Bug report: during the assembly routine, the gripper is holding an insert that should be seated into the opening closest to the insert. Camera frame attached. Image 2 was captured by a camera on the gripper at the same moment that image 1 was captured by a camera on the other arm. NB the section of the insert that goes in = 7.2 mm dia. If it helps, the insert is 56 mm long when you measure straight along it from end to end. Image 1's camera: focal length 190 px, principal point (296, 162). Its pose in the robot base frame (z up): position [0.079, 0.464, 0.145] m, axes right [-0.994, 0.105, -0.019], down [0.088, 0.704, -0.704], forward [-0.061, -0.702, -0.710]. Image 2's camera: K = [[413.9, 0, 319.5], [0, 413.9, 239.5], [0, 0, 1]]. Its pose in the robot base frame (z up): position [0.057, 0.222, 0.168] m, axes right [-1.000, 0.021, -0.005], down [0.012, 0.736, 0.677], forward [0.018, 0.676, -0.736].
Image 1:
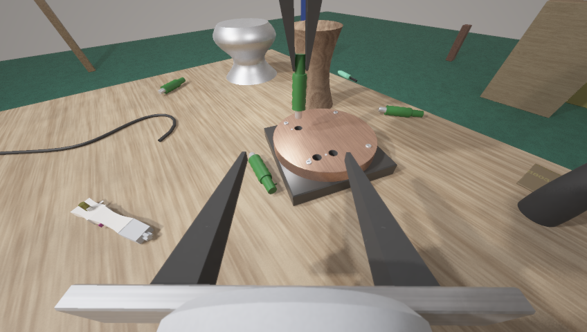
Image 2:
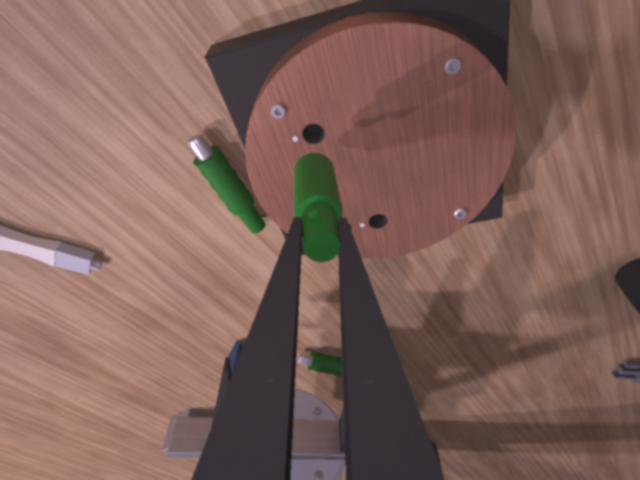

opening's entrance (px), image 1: (298, 128)
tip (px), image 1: (298, 118)
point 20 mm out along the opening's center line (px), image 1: (298, 111)
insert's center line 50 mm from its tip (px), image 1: (300, 61)
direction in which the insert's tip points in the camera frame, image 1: [-0.02, 0.83, 0.56]
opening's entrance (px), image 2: (313, 134)
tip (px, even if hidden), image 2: (313, 162)
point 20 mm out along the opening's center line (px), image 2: (312, 163)
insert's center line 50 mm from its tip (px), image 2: (320, 234)
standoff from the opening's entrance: 14.2 mm
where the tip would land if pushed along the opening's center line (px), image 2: (313, 141)
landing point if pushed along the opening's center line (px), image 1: (298, 129)

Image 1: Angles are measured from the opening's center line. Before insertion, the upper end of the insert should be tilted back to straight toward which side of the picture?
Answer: Left

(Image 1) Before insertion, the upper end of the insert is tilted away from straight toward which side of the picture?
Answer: Right

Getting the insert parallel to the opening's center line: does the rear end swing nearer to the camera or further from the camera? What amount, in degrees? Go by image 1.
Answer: nearer, 11.3°

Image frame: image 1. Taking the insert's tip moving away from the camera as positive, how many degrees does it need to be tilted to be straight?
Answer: 11.3°

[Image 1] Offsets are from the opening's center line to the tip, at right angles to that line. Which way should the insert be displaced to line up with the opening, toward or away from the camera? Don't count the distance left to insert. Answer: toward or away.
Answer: away

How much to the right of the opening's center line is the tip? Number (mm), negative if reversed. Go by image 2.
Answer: 0.1
